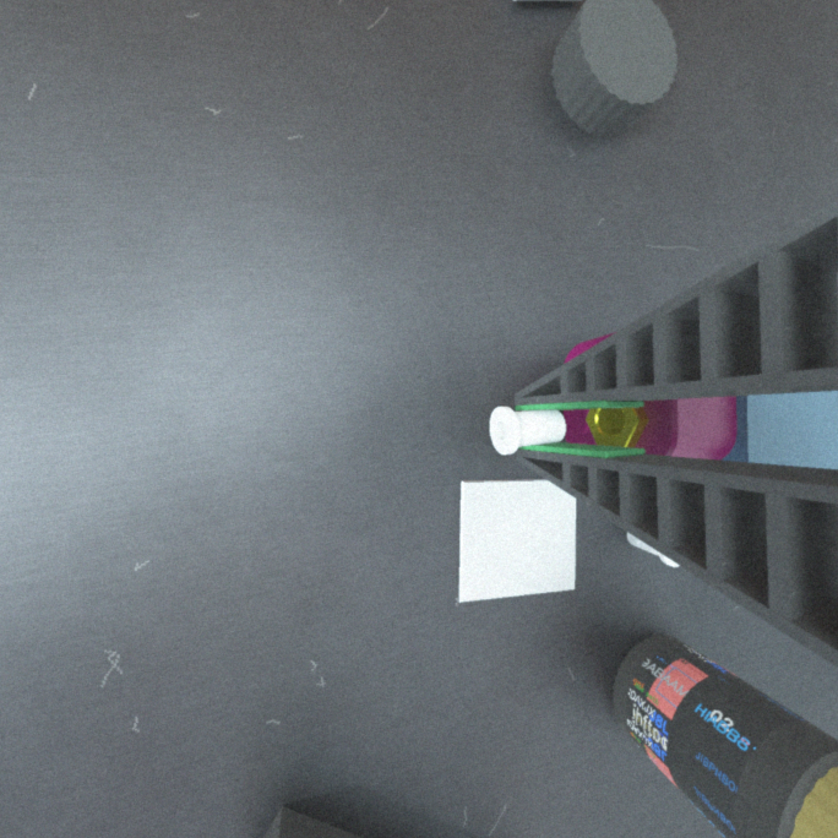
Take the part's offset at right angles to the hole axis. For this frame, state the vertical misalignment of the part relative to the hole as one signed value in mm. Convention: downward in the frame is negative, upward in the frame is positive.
-2 mm
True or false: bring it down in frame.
False
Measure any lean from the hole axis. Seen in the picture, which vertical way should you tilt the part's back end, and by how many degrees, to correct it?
Up, 3.8°
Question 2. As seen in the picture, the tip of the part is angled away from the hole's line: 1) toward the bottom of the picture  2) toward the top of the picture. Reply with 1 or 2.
2
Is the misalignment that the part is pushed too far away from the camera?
No
